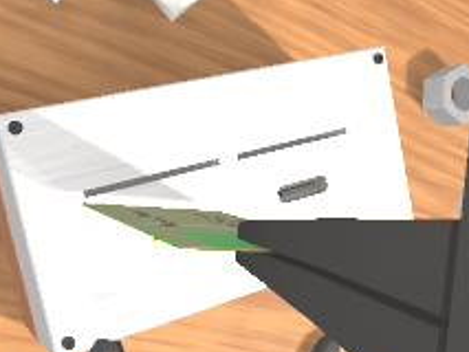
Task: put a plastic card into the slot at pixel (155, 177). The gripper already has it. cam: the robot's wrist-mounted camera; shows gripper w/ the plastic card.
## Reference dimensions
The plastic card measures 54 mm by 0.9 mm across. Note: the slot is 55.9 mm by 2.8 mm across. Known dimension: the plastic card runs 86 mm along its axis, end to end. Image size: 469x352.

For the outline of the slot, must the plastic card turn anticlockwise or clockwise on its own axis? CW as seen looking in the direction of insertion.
anticlockwise
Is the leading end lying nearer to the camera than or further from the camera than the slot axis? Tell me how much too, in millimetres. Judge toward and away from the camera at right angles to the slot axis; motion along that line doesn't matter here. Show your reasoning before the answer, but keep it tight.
Leading end at (153, 208), slot at (155, 177)
Gap along the axis ≈ 7.0 mm
Pushed straight in, it lands at (147, 207)
Its miss has a component of 5.8 px nearer to the camera
Scale that way ≈ 2.49 px/mm
Offset = 5.8 / 2.49 = 2.3 mm
So: nearer, 2.3 mm
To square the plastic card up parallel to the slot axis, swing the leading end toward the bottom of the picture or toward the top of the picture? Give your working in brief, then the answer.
Leading end at (153, 208)
50 mm back along its center line: (214, 228)
If it were straight, that would be at (211, 215)
The difference has a component of 13.6 px toward the bottom of the picture
At about 3.33 px/mm, that's 13.6 / 3.33 = 4.1 mm
Its tail end leans asin(4.1 / 50) = 5° that way, so its leading end points toward the top of the picture
So: down
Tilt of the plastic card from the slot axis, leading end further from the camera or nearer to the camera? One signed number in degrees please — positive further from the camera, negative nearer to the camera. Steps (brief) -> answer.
Leading end at (153, 208)
50 mm back along its center line: (214, 228)
If it were straight, that would be at (211, 215)
The difference has a component of 4.6 px further from the camera
At about 3.01 px/mm, that's 4.6 / 3.01 = 1.5 mm
Its tail end leans asin(1.5 / 50) = 2° that way, so its leading end points nearer to the camera
So: -2
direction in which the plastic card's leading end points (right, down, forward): [-0.46, -0.11, 0.88]
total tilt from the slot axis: 5 degrees
